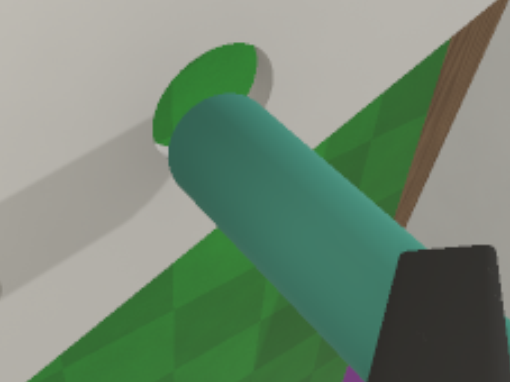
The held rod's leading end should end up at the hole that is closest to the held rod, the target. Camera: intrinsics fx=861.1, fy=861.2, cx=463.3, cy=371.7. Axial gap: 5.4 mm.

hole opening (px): (215, 105)
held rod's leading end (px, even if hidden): (220, 146)
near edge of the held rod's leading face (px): (187, 113)
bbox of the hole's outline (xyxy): [152, 43, 273, 162]
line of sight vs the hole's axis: 54.9°
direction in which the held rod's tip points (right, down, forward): [-0.63, -0.59, 0.51]
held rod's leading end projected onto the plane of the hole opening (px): (202, 127)

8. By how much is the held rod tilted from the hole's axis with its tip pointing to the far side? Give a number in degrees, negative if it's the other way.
18.3

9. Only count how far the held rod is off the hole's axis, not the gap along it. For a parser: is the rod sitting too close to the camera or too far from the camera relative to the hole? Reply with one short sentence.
It is too far from the camera.

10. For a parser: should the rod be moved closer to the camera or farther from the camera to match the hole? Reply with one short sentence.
It should be moved closer to the camera.
